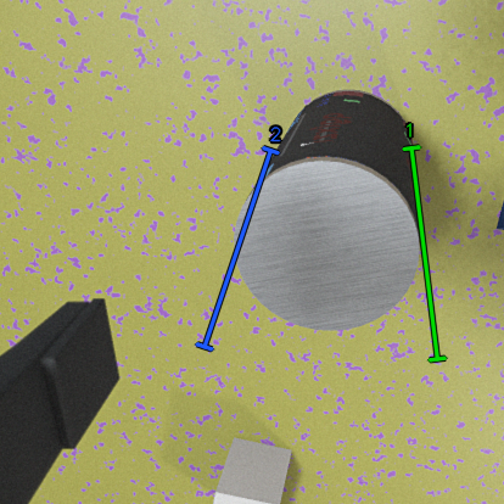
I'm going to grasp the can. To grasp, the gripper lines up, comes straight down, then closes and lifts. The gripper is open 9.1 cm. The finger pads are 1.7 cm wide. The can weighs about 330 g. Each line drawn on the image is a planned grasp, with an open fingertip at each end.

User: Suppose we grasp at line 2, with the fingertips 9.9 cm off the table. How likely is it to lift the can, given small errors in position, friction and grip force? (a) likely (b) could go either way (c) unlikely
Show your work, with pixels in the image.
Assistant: Open fingertips: (204, 346) and (270, 150)
Way in: a finger hits the can at (279, 171).
Answer: c
